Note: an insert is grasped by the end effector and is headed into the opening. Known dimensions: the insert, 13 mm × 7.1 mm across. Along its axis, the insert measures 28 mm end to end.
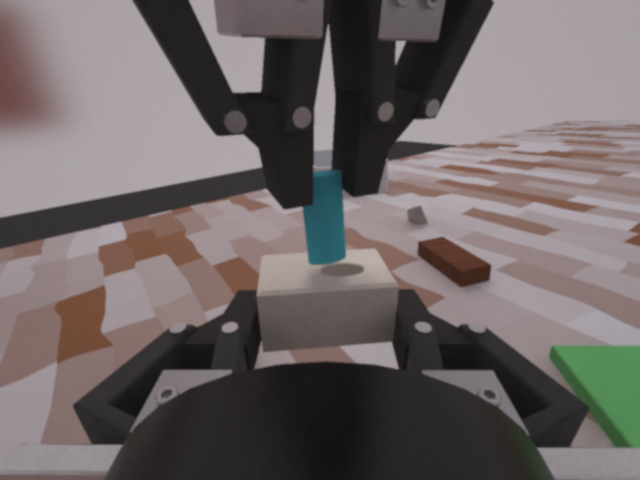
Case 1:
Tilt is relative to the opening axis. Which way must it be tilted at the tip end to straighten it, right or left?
left
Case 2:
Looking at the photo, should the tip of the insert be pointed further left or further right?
It should be pointed further left.
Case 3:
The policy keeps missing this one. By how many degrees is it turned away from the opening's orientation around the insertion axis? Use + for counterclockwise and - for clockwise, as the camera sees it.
11°
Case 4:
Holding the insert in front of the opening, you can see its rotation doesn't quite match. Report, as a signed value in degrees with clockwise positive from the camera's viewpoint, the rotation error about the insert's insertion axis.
-11 degrees
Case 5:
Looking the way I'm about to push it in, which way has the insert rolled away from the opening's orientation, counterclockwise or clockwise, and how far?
Counterclockwise, 11°.
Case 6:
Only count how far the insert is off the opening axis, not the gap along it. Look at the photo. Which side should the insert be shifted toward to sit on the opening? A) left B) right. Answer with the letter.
B
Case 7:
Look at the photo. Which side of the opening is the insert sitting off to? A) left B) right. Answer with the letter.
A
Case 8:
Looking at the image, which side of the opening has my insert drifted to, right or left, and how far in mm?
Left, 5.0 mm
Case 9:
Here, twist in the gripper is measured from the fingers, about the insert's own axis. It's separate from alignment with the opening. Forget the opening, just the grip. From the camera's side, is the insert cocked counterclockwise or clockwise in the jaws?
clockwise
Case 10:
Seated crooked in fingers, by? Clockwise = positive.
+8°
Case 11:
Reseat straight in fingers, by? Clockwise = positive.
-8°
